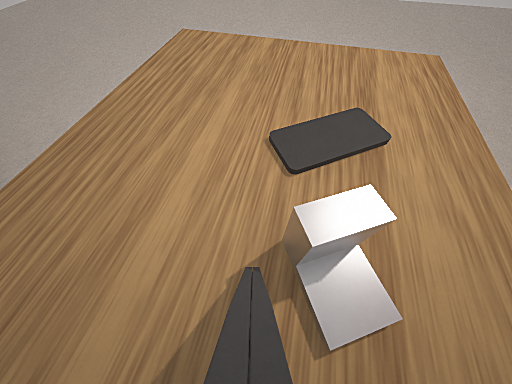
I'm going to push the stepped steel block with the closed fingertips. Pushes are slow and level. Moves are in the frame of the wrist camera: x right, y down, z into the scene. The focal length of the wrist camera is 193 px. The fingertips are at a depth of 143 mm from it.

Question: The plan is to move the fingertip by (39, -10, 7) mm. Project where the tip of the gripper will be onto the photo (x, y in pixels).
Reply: (303, 261)

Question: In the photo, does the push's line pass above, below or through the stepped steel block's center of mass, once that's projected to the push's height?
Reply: Through it

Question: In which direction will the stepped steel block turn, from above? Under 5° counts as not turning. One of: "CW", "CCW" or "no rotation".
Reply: no rotation

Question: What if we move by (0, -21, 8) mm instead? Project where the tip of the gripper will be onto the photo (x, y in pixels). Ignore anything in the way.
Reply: (252, 246)

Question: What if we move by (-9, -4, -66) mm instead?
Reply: (226, 342)

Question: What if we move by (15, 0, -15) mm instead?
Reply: (275, 288)

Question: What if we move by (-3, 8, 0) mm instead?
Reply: (248, 289)

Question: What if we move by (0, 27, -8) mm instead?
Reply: (252, 321)
